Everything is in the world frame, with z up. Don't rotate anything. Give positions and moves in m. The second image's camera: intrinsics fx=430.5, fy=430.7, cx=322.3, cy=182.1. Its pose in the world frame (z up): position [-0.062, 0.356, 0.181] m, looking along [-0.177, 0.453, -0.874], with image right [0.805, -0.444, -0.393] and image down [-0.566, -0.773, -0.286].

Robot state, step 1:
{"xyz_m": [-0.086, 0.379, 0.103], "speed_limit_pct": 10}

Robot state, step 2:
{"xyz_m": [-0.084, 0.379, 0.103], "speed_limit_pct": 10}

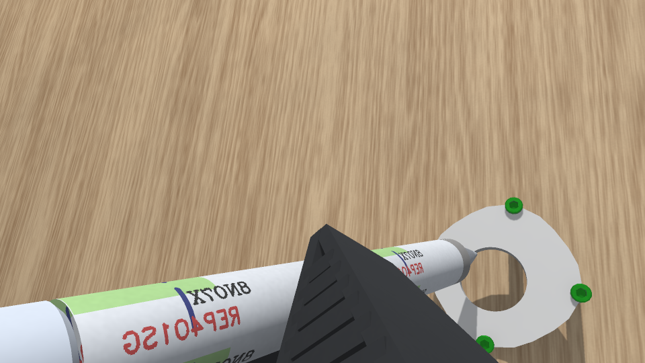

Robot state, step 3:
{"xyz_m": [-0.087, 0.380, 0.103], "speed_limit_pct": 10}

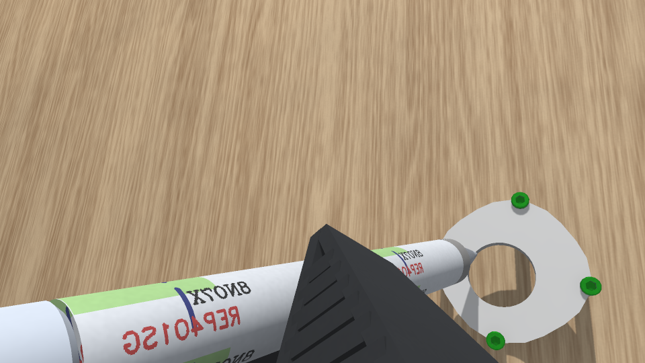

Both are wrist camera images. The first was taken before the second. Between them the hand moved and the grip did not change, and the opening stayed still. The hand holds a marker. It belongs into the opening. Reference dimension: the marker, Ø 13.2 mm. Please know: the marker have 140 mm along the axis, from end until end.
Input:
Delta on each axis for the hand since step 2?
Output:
[-0.003, 0.001, 0.000]

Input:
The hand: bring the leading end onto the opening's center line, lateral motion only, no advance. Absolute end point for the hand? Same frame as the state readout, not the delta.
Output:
[-0.084, 0.371, 0.103]

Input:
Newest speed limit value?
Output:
10%
